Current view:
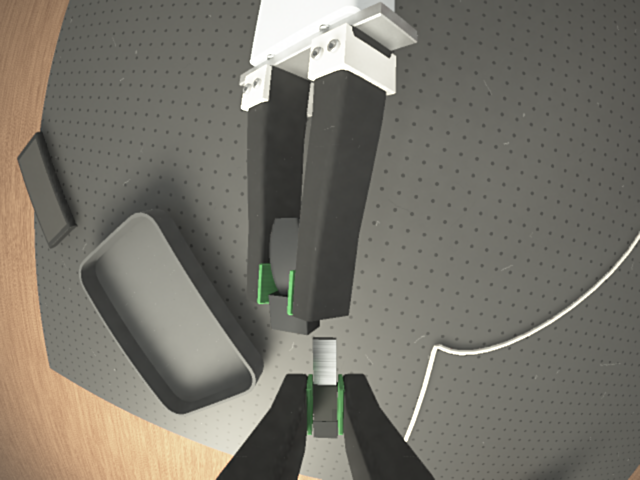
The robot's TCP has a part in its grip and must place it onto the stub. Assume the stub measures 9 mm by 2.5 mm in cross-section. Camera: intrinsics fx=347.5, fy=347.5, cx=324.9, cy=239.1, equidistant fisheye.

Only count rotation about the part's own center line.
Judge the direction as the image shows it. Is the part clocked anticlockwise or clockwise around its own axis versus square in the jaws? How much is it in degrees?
21° anticlockwise
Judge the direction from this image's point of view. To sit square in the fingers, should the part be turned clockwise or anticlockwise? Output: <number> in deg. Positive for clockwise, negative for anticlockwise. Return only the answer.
21
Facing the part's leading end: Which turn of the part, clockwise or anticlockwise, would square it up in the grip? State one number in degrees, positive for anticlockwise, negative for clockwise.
21
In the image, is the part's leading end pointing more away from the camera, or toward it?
away
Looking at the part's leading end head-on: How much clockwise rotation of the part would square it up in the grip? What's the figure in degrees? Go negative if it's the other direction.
-21
